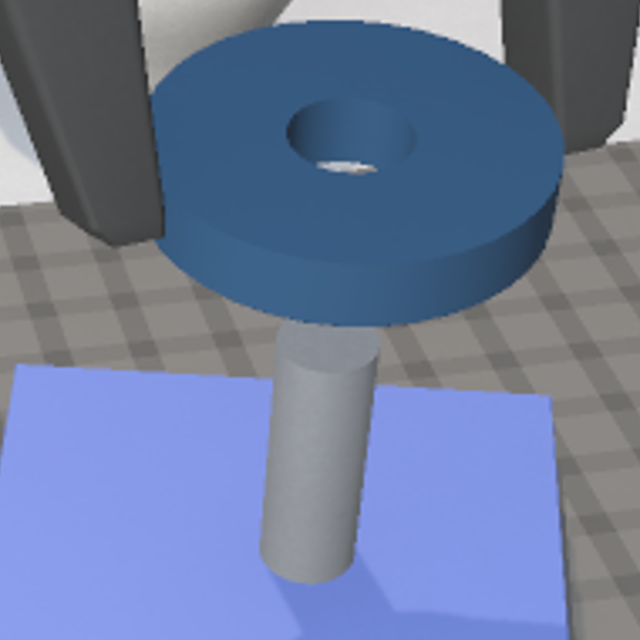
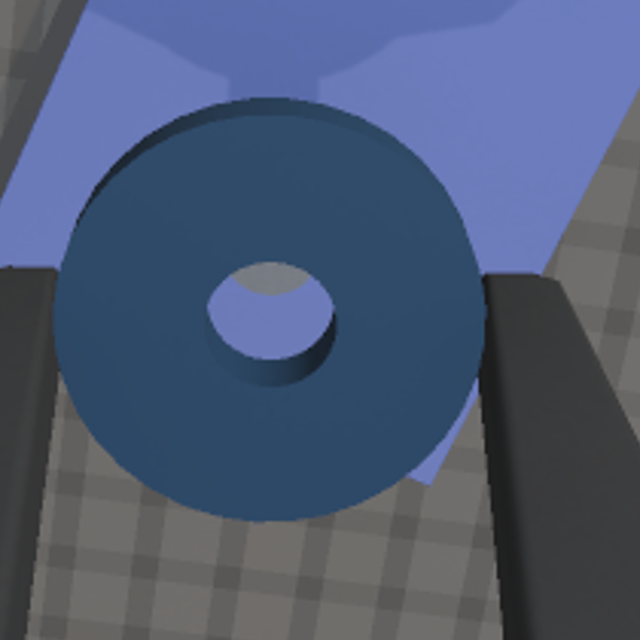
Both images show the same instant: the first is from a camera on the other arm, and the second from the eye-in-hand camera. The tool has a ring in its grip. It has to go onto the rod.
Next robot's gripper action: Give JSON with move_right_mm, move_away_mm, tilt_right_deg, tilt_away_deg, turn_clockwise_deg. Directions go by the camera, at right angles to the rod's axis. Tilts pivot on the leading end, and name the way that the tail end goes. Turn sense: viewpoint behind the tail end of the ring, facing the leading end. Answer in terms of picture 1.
{"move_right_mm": -0.1, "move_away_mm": 0.1, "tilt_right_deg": 0, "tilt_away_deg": 0, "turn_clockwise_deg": 0}
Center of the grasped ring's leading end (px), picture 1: [344, 199]
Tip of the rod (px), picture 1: [328, 339]
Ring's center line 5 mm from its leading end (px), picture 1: [350, 146]
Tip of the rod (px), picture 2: [271, 247]
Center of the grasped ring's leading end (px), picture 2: [271, 299]
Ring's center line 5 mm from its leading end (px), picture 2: [270, 321]
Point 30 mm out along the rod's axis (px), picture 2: [271, 372]
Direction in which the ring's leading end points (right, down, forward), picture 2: [-0.05, -0.30, 0.95]
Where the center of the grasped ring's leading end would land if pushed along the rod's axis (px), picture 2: [271, 246]
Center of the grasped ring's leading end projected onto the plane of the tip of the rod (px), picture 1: [329, 340]
